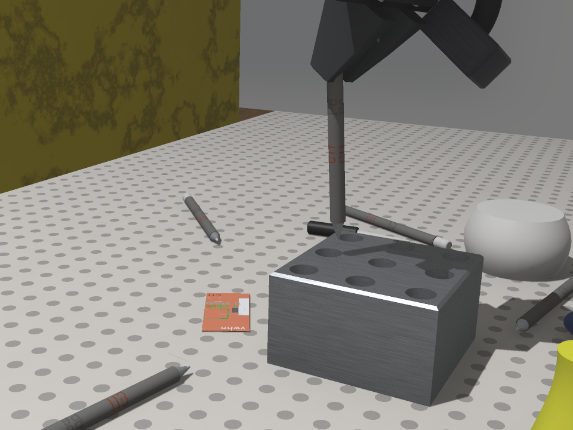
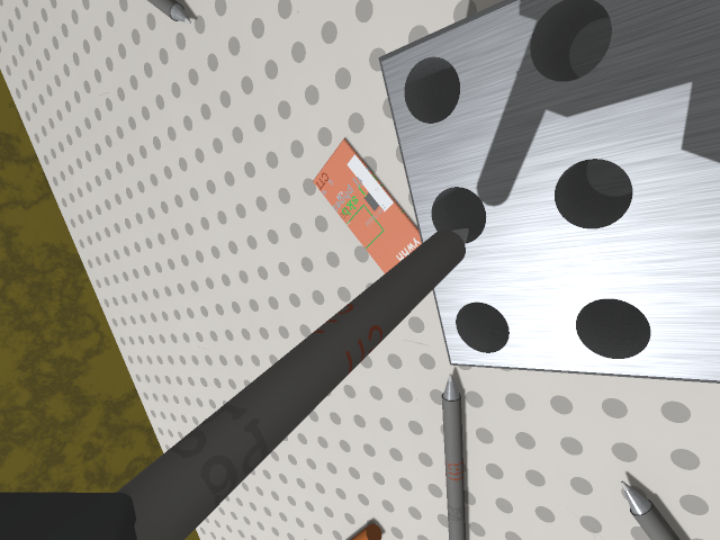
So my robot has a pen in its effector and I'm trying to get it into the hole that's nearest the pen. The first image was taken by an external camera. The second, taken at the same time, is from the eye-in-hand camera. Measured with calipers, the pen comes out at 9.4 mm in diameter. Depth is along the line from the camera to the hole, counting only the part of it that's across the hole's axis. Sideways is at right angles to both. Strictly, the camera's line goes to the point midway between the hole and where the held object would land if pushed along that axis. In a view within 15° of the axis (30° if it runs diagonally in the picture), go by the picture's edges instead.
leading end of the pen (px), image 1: (338, 239)
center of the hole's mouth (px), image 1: (328, 252)
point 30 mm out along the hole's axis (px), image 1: (330, 206)
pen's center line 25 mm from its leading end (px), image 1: (337, 200)
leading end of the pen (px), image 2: (467, 229)
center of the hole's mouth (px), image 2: (457, 216)
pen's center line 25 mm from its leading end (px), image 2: (423, 269)
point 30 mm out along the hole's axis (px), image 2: (406, 244)
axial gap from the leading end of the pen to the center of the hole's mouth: 10.7 mm
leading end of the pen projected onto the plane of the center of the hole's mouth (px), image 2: (482, 220)
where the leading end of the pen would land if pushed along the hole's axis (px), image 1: (337, 255)
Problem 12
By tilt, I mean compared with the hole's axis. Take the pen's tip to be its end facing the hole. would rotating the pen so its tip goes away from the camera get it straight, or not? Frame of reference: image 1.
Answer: no
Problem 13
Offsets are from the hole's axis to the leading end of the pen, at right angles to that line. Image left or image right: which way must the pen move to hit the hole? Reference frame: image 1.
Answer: Image left
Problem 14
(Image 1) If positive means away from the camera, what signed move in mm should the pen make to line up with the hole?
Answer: +4.9 mm
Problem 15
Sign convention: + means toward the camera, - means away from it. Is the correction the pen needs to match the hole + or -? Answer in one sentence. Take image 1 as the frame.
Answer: The correction is -.
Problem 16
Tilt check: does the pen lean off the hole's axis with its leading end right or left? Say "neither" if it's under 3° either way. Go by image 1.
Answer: right
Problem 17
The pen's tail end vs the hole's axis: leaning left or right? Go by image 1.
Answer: left
